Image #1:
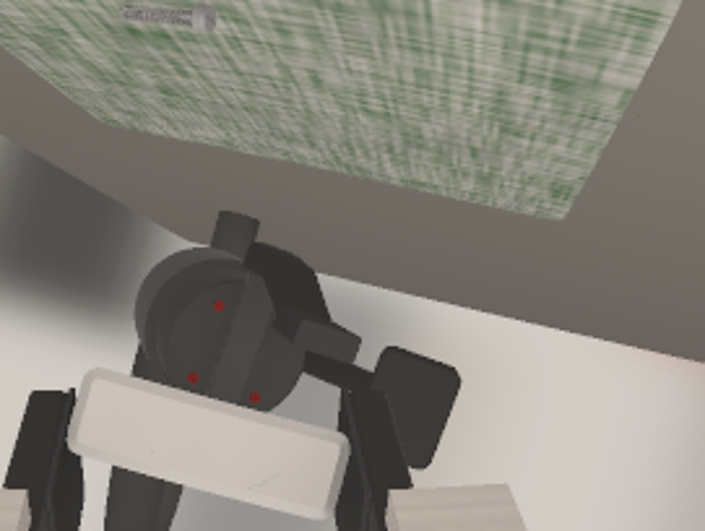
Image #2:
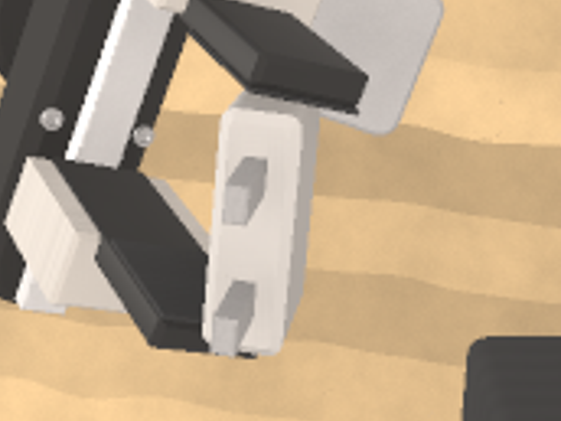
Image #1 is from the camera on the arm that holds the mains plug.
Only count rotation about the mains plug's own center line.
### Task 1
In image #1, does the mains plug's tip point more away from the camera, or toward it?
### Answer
Away

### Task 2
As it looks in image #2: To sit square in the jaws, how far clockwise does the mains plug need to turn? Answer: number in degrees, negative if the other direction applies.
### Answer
+15

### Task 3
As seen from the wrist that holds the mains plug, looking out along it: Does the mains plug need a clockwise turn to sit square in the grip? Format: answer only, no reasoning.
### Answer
No
